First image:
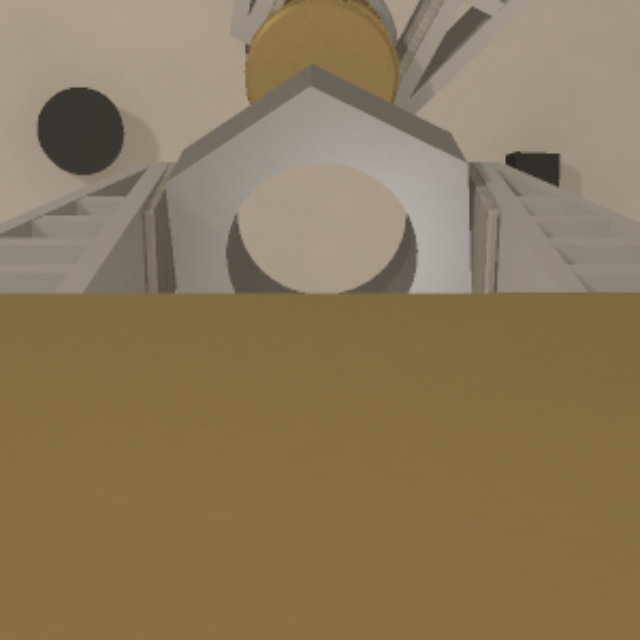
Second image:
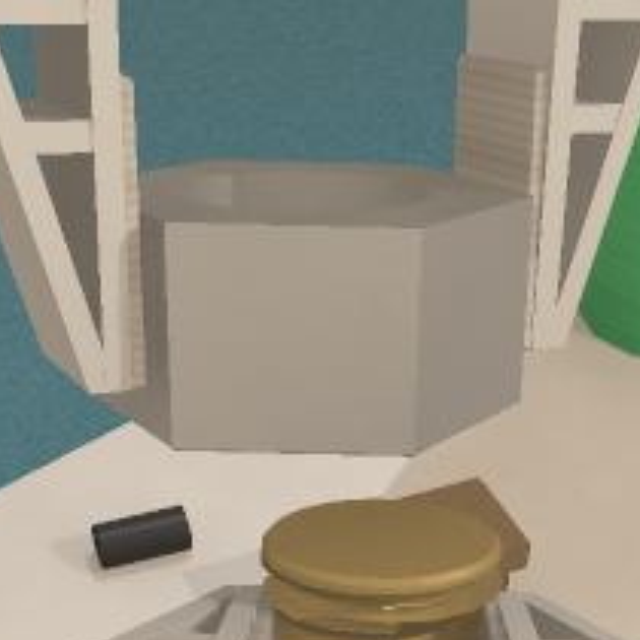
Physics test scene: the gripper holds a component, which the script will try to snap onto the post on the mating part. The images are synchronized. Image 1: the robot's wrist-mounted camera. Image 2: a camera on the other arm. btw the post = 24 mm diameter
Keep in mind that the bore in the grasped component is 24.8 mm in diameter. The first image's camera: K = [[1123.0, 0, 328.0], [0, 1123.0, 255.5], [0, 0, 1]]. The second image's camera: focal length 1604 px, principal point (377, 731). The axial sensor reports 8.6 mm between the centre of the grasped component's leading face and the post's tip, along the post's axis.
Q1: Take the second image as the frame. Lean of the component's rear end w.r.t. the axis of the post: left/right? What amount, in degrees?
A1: 0°
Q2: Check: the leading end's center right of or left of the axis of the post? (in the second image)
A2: Left
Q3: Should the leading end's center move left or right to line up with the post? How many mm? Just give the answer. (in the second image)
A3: Right, 8 mm
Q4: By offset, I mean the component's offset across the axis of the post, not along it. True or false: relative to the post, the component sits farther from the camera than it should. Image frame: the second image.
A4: True
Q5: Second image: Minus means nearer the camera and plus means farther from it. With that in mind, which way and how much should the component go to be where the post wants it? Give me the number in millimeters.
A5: -17 mm
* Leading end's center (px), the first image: (321, 215)
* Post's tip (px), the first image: (321, 78)
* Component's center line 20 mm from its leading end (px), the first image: (322, 255)
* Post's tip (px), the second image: (381, 536)
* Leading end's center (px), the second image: (304, 397)
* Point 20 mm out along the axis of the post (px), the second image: (386, 326)
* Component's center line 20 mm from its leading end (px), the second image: (304, 194)
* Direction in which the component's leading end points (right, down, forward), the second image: [-0.02, 0.89, 0.46]
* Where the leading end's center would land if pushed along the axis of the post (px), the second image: (303, 478)
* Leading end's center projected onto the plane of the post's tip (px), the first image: (321, 200)
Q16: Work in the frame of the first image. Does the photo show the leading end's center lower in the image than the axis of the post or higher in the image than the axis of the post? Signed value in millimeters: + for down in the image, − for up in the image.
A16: 19
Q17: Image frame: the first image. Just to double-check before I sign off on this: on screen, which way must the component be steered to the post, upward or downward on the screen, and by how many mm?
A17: Upward, 19 mm
